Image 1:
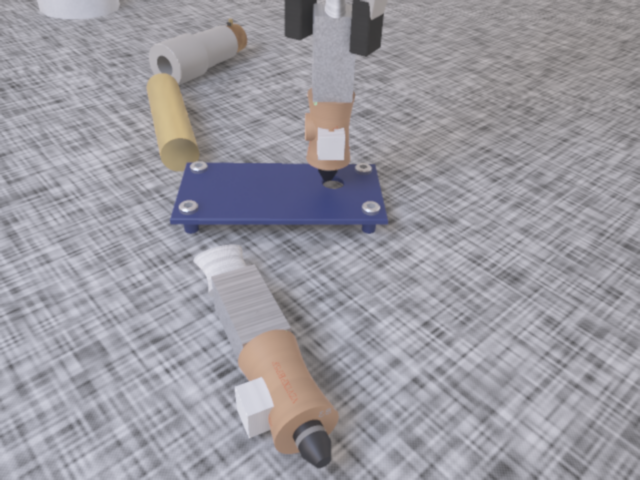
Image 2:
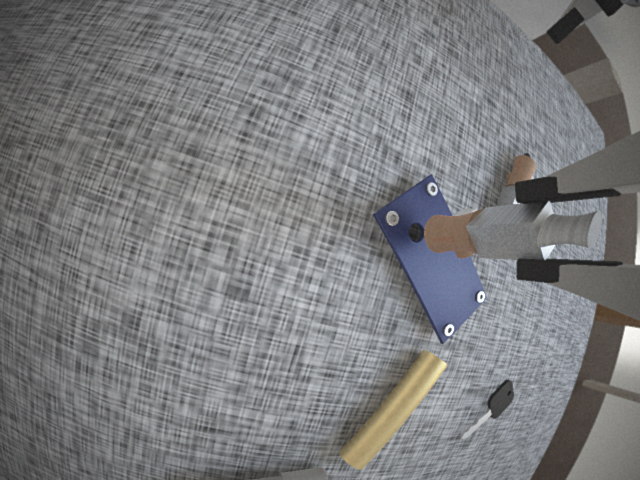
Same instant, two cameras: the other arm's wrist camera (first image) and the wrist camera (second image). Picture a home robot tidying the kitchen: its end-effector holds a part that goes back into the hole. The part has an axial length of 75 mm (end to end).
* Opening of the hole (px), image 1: [333, 182]
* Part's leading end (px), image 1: [327, 178]
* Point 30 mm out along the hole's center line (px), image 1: [337, 107]
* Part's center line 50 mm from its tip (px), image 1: [333, 41]
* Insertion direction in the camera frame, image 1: [-0.05, 0.79, 0.61]
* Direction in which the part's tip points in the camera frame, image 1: [-0.05, 0.79, 0.61]
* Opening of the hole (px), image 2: [416, 232]
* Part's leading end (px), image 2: [426, 234]
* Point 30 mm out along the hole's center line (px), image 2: [465, 230]
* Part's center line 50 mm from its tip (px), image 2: [522, 230]
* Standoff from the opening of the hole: 2.9 mm
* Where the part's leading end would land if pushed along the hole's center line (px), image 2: [422, 234]
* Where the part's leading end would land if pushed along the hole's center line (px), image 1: [327, 185]

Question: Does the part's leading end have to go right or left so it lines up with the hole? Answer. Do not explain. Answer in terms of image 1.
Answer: Right

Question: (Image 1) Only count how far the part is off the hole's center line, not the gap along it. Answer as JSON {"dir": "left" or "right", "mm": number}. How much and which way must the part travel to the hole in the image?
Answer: {"dir": "right", "mm": 2.2}

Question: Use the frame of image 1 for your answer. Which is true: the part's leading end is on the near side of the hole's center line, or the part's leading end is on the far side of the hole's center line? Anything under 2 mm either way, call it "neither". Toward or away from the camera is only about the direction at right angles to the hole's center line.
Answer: Near side

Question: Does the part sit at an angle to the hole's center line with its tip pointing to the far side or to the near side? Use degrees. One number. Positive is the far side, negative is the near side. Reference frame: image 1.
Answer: 0

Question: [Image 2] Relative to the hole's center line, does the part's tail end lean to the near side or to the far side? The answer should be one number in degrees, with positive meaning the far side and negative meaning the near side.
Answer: 0
